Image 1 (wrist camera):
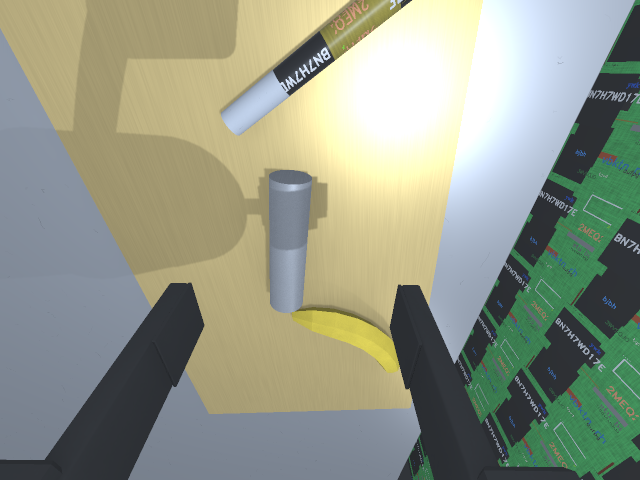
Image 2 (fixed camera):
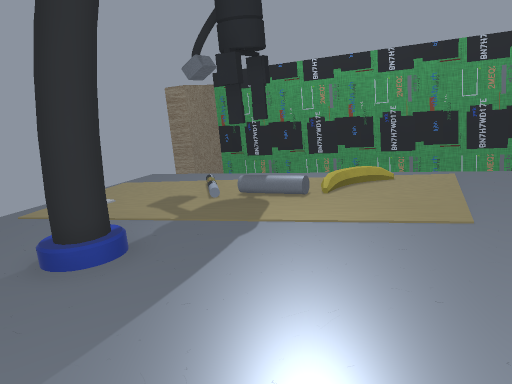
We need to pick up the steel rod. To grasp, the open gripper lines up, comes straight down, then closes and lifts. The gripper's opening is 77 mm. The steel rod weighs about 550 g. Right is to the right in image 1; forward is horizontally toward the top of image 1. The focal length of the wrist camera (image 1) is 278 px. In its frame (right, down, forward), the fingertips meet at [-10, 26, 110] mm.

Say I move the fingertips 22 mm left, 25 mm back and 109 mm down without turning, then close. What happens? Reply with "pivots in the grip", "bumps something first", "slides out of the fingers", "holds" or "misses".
holds

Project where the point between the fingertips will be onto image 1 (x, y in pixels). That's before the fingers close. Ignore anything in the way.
[280, 227]

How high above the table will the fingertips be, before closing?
3 mm

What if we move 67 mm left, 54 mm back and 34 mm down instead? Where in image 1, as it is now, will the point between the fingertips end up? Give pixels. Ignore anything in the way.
[193, 330]
